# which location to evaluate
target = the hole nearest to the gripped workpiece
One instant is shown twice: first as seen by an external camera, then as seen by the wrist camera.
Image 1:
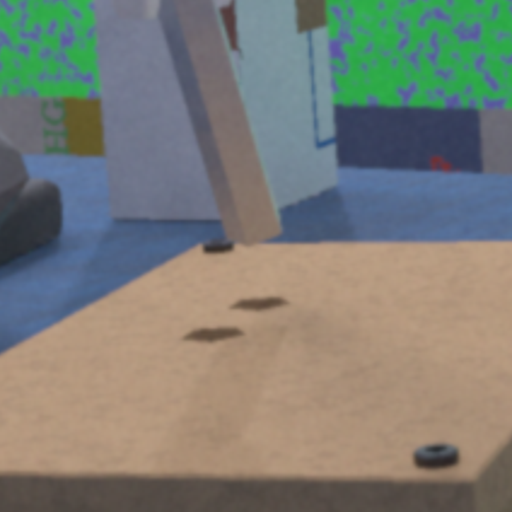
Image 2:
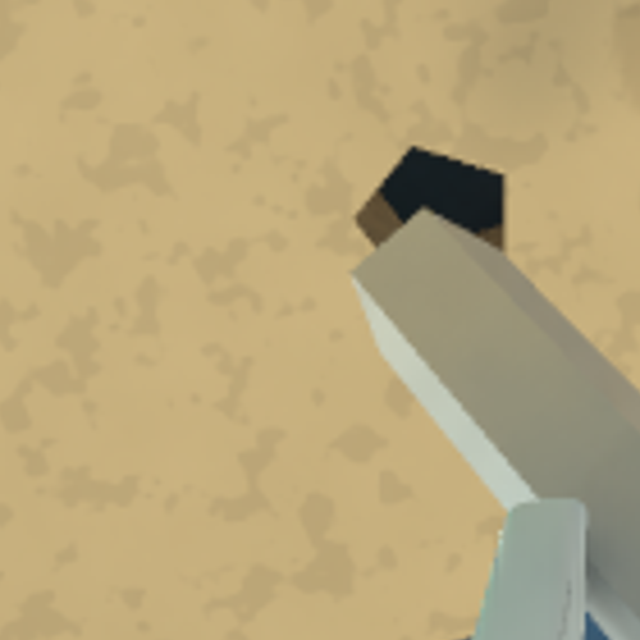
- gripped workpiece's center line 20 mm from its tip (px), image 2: (546, 420)
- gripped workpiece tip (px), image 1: (256, 230)
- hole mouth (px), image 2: (437, 220)
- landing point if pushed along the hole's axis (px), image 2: (444, 209)
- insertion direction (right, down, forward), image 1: [0.05, 0.99, 0.13]

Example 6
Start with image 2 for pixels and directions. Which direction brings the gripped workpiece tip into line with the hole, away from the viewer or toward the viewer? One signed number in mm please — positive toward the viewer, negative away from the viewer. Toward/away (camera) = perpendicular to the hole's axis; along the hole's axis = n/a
-1

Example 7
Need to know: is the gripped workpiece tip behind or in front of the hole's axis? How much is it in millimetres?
1 mm in front
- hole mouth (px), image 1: (259, 303)

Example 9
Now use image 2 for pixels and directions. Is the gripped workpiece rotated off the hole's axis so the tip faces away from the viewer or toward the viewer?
away

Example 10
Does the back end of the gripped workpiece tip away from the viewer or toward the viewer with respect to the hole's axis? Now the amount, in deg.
8 degrees toward
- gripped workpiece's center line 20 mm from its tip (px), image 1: (219, 108)
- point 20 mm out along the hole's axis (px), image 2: (399, 371)
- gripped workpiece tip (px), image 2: (425, 284)

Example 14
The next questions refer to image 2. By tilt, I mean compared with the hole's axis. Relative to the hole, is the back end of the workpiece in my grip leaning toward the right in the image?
Yes

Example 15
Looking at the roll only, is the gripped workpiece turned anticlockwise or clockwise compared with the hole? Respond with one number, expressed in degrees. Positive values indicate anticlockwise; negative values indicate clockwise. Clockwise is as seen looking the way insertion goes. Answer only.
-17

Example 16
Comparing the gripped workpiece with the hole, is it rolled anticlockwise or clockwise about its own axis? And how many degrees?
17 degrees clockwise
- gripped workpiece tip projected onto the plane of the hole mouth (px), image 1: (261, 304)
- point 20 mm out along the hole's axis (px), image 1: (249, 163)
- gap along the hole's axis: 11 mm
